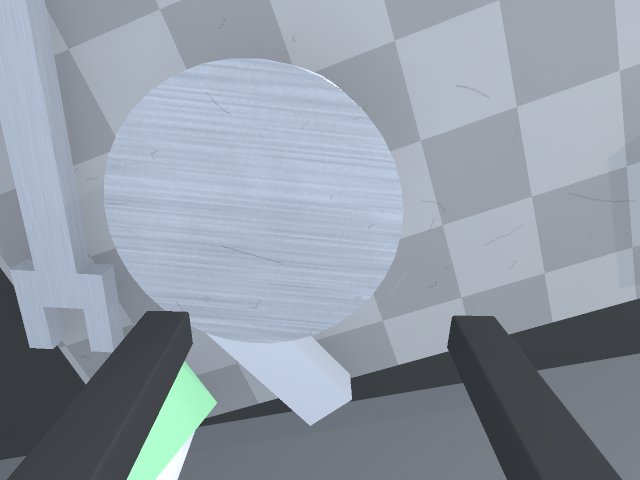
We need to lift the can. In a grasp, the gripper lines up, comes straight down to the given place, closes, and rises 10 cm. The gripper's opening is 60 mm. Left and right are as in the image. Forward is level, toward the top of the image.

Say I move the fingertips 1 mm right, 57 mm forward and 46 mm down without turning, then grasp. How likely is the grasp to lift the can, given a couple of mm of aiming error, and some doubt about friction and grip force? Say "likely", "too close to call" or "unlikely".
unlikely

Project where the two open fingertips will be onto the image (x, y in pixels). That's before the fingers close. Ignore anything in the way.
[218, 67] and [428, 70]

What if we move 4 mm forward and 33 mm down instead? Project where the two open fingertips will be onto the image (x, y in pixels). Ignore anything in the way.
[222, 255] and [419, 258]

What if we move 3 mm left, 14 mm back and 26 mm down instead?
[213, 317] and [410, 320]

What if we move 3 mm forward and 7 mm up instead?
[179, 337] and [460, 341]

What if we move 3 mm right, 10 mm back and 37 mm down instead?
[237, 289] and [422, 292]
